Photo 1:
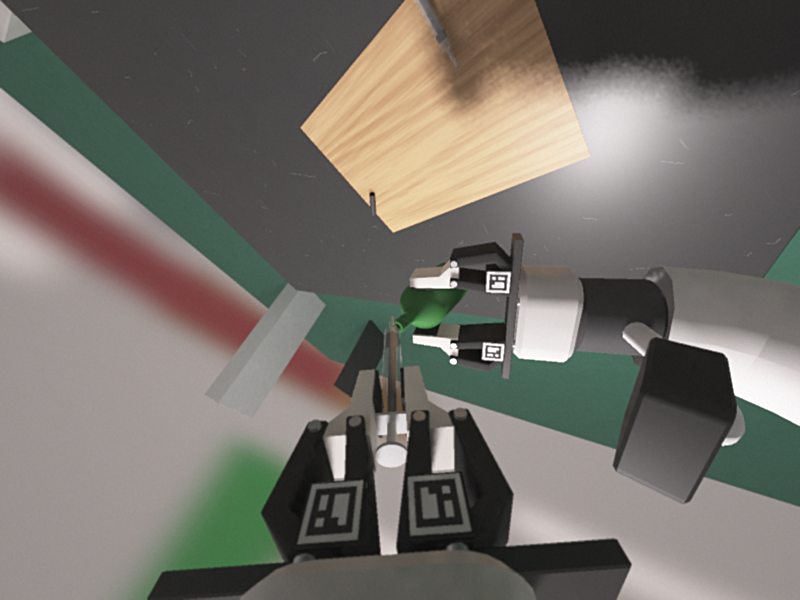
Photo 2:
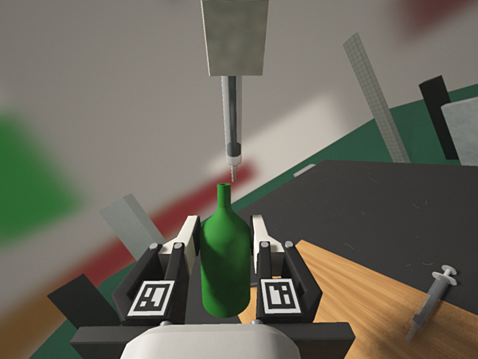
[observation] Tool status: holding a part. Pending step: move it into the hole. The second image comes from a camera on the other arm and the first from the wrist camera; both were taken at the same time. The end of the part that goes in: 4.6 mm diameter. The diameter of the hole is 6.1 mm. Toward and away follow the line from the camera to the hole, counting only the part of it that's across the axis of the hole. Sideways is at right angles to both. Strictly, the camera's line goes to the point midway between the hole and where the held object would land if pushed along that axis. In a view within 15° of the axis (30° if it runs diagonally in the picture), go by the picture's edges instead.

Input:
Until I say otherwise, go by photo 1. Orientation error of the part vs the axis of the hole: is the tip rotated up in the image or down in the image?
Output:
up

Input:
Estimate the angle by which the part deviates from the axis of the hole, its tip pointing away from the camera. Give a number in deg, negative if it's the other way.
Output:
25

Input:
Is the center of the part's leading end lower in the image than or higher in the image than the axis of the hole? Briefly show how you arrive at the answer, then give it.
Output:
Tip at (392, 318), hole at (397, 327)
Gap along the axis ≈ 2.0 mm
Pushed straight in, it lands at (394, 317)
Its miss has a component of 9.9 px up in the image
Scale that way ≈ 1.38 px/mm
Offset = 9.9 / 1.38 = 7.2 mm
=> higher
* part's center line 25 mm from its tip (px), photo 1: (392, 337)
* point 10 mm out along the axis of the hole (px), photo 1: (389, 334)
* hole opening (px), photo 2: (223, 184)
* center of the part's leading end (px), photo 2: (234, 181)
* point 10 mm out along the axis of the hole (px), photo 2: (223, 171)
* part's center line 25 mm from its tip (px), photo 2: (233, 153)
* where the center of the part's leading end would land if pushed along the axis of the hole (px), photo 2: (234, 183)

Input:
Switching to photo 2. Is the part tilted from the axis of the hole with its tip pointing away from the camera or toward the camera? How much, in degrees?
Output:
33° away

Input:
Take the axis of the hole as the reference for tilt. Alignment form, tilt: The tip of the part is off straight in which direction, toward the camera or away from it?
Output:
The tip is off straight by 33° away from the camera.
